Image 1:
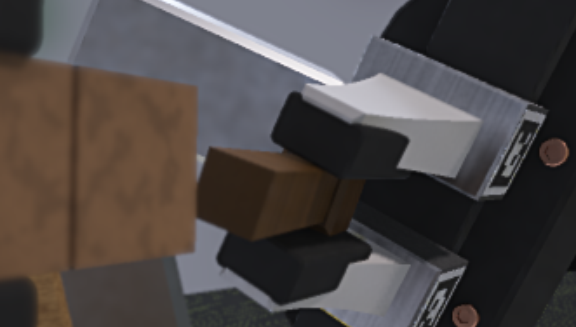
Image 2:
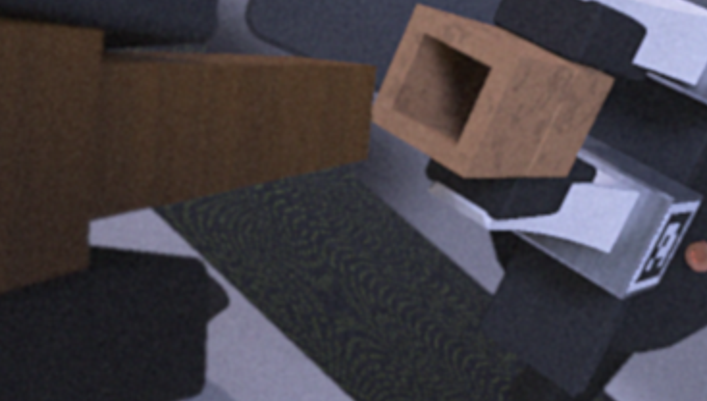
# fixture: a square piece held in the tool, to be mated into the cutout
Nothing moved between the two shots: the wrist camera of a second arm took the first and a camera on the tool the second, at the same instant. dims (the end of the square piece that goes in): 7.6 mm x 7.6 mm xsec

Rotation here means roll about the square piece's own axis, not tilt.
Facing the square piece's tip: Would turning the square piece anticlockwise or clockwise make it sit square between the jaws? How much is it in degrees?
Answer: 7° clockwise
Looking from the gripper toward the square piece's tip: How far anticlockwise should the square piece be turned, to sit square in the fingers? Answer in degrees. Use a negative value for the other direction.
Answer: 7
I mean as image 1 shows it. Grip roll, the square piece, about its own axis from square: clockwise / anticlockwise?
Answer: Anticlockwise
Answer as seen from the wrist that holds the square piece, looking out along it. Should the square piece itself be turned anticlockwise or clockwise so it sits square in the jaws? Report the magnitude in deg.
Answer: 7° anticlockwise
